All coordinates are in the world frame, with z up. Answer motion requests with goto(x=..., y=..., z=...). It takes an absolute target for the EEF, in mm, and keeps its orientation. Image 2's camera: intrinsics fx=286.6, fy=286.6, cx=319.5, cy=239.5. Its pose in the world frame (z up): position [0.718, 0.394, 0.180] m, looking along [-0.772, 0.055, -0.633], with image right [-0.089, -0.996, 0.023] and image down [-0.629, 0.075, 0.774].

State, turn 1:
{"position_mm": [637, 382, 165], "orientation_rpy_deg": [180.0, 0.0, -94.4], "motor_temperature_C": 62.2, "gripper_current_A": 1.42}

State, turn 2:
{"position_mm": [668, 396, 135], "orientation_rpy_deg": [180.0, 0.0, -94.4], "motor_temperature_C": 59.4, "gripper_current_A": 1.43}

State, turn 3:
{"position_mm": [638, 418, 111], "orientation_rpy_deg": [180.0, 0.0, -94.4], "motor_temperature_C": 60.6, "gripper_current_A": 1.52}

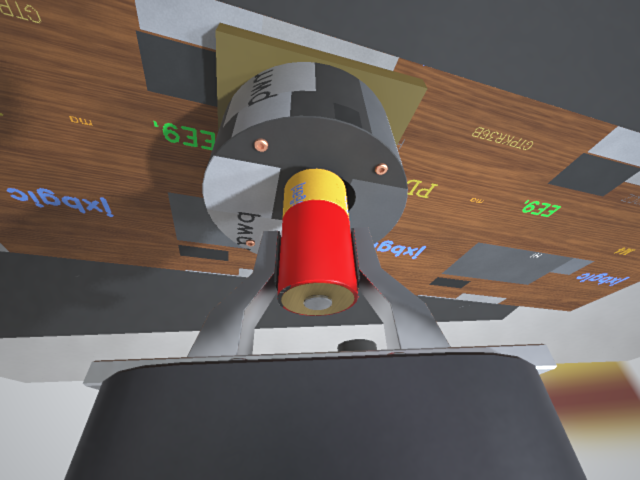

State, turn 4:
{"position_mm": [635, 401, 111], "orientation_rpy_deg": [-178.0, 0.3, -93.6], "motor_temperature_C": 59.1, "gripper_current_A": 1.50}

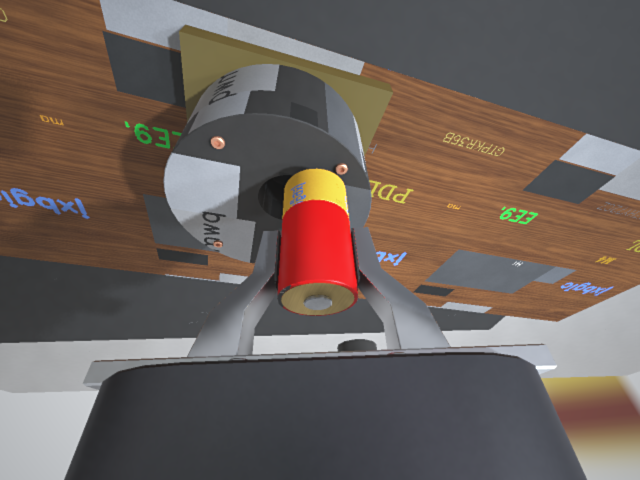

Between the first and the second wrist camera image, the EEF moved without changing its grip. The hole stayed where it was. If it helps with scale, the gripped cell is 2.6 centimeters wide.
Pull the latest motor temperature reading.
59.1 C
